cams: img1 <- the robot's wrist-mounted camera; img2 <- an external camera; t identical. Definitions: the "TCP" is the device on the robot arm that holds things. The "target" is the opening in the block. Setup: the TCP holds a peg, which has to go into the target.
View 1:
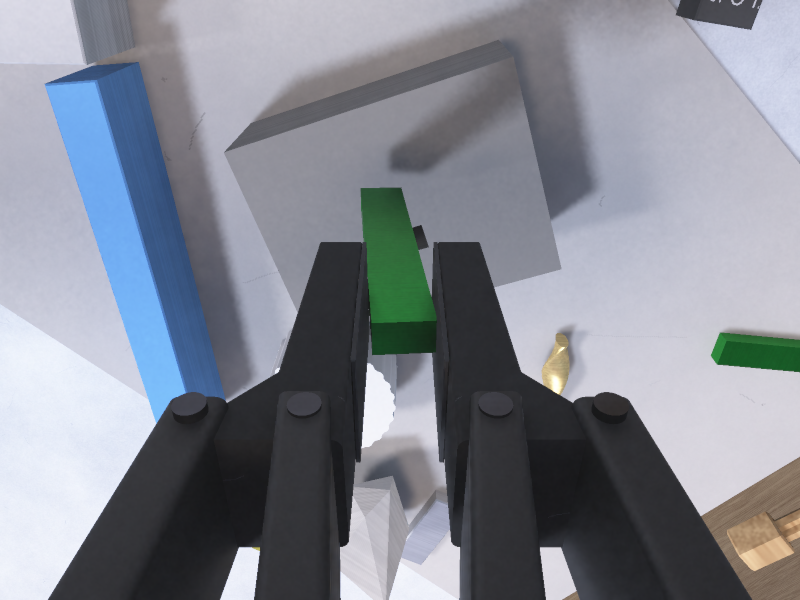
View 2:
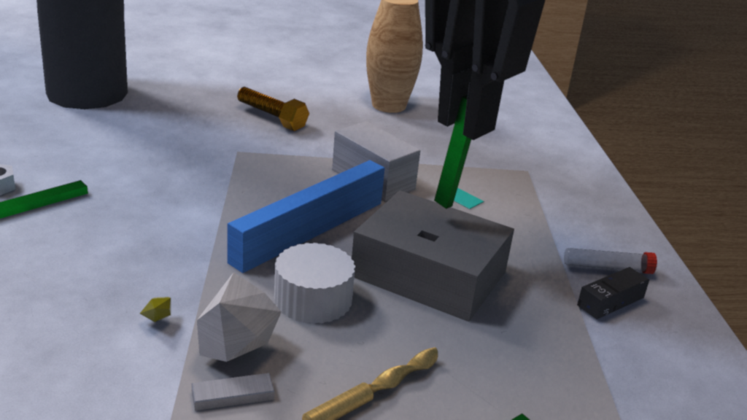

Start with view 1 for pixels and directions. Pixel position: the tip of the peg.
[381, 198]
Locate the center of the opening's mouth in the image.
[405, 241]
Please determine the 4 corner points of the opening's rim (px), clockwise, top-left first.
[382, 236], [421, 224], [428, 247], [390, 258]
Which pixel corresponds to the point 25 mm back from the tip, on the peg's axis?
[386, 228]
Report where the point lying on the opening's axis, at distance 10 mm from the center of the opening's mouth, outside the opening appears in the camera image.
[405, 254]
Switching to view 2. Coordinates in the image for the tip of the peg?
[443, 203]
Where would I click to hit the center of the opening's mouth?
[428, 236]
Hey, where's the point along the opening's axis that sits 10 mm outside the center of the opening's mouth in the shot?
[429, 223]
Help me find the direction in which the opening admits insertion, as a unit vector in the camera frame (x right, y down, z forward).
[-0.09, 0.85, 0.51]
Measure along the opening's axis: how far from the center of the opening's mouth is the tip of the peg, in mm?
15.6 mm
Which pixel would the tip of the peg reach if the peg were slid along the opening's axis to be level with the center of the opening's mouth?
[440, 222]
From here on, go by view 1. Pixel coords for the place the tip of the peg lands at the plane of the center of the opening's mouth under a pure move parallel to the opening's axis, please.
[383, 181]
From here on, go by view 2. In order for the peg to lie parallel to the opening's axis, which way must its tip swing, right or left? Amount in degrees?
6° right
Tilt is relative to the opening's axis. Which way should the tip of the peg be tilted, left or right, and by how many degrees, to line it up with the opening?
Right, 6 degrees
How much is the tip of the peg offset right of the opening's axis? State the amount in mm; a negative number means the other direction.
7.2
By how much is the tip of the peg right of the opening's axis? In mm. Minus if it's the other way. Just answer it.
7.2
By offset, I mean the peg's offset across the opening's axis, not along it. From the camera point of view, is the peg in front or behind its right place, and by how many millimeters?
Behind, 20.7 mm
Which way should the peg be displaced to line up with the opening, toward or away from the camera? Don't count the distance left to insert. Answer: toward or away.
toward
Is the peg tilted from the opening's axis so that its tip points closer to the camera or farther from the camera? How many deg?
2° farther
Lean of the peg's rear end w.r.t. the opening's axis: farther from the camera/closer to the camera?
closer
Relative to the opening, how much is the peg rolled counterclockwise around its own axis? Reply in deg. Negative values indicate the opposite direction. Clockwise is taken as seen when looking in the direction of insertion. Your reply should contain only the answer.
-18
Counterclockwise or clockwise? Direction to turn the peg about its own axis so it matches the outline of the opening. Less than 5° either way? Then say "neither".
counterclockwise
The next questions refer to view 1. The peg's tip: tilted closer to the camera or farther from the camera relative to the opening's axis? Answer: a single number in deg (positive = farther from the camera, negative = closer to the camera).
3
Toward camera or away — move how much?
20.1 mm away from the camera.
